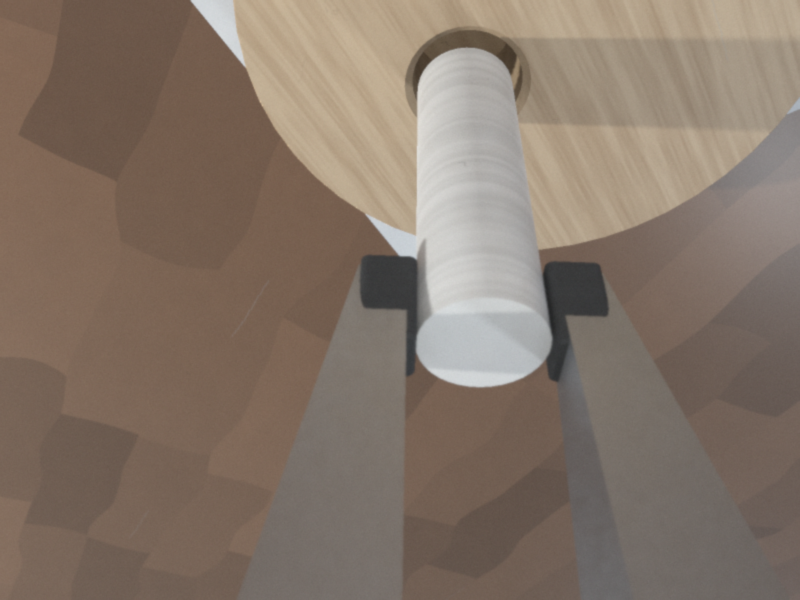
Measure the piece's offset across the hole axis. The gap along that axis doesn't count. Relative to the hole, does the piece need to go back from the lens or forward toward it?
Back from the lens, 1.2 mm.

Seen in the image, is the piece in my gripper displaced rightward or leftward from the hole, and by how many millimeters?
Leftward, 0.7 mm
